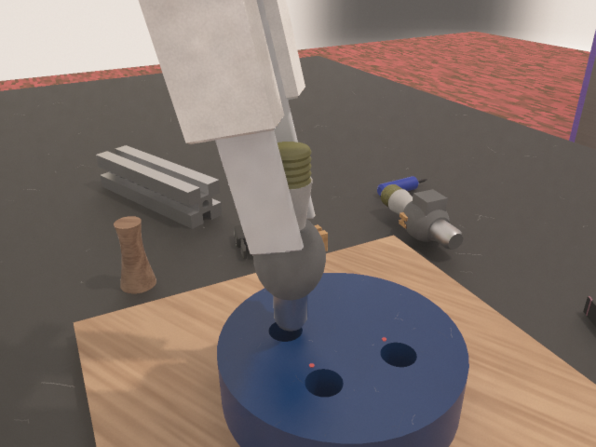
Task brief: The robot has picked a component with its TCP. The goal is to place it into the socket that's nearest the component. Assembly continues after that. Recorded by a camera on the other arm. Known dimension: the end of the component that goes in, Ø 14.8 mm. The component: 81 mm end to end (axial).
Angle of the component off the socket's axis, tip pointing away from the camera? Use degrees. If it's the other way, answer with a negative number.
-1
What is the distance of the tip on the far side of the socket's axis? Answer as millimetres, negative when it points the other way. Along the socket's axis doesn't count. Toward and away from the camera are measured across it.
1
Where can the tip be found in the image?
(290, 322)
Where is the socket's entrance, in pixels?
(285, 330)
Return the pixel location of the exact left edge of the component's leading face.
(277, 322)
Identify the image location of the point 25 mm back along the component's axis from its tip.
(290, 274)
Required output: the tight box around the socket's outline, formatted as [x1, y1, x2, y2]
[268, 319, 302, 341]
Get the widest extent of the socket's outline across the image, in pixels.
34
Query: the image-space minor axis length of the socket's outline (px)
22
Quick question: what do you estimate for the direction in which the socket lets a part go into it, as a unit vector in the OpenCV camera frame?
[0.01, 0.88, 0.47]
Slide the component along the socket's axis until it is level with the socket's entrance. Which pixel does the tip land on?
(290, 329)
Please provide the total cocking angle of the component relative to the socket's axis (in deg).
1
